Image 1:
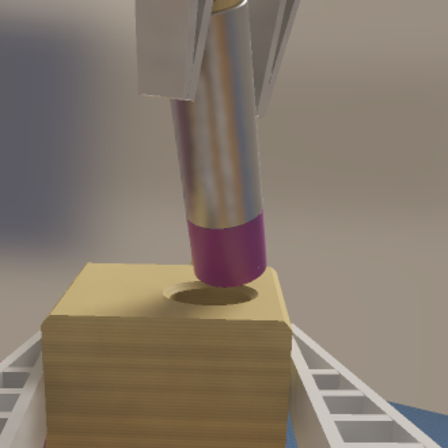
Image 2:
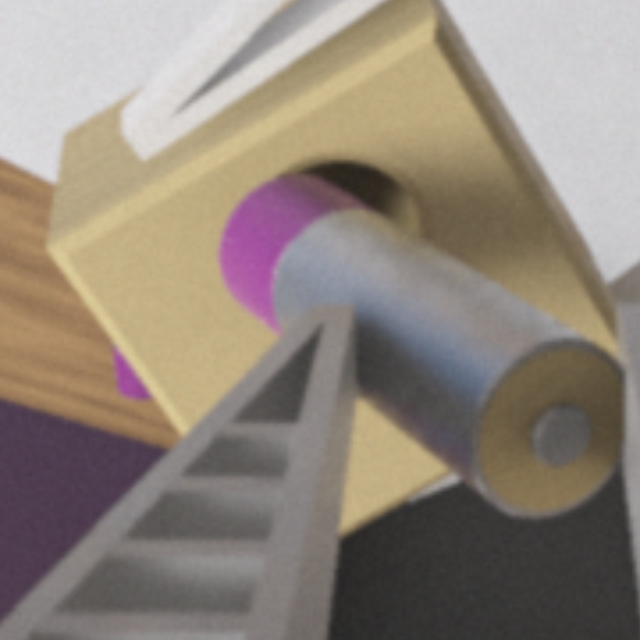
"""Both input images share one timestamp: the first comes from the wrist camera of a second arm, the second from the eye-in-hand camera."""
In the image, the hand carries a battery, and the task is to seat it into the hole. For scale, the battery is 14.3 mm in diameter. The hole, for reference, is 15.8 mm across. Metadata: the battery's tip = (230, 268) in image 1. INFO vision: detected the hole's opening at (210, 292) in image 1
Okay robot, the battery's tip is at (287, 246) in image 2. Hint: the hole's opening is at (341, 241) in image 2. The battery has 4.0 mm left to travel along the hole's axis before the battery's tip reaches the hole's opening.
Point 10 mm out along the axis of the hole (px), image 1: (211, 241)
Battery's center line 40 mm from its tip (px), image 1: (208, 64)
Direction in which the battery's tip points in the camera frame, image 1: [0.14, 0.79, 0.60]
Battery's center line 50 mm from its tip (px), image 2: (555, 431)
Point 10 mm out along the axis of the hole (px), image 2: (348, 281)
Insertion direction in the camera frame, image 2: [-0.11, -0.39, 0.92]
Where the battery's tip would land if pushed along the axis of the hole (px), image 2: (286, 231)
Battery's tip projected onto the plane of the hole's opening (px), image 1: (229, 287)
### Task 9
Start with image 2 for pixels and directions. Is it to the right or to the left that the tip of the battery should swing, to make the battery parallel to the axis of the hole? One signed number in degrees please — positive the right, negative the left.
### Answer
21.1
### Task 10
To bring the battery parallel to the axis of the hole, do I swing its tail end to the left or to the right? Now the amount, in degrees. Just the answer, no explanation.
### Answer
Left, 21.1°
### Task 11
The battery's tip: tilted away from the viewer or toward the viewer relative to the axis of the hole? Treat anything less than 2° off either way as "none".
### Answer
none
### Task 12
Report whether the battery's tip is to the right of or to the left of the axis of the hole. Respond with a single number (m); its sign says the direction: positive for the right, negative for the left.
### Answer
-0.0051
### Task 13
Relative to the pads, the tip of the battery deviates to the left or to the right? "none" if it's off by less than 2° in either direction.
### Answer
Left
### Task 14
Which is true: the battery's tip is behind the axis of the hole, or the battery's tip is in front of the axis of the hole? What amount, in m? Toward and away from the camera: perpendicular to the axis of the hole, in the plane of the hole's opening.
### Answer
In front, 0.0019 m
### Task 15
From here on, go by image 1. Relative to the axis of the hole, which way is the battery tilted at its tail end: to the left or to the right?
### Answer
Left
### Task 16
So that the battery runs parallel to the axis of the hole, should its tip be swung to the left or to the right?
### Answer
Left
